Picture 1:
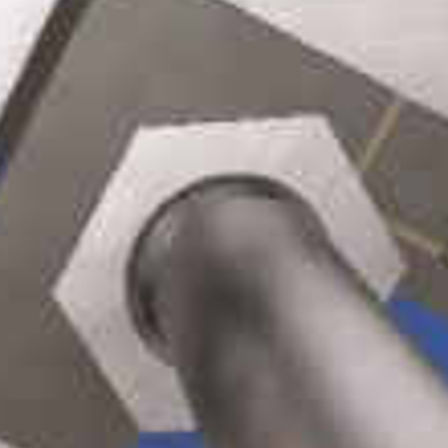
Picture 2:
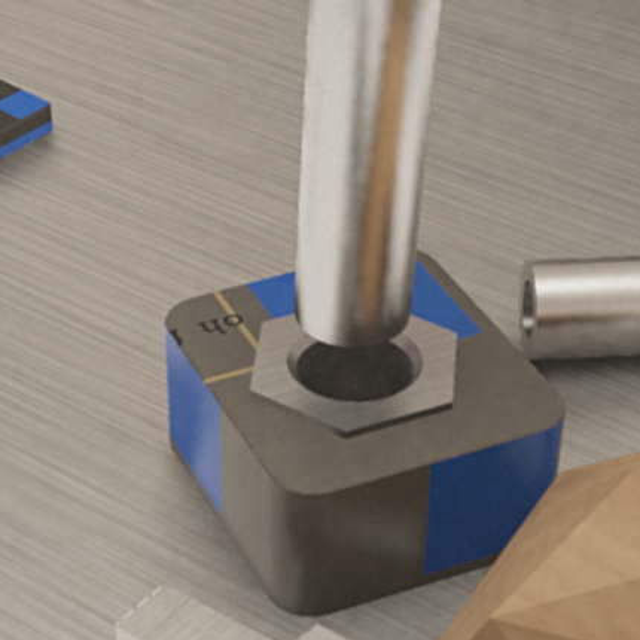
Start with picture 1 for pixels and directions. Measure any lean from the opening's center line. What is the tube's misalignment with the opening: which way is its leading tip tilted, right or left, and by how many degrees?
Right, 2 degrees
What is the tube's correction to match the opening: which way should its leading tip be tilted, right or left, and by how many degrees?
Left, 2 degrees
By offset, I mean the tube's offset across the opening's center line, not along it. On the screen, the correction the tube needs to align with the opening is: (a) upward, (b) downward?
(b) downward
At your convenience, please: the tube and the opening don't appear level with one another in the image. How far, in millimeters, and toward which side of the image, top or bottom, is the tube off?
Toward the top, 1.3 mm
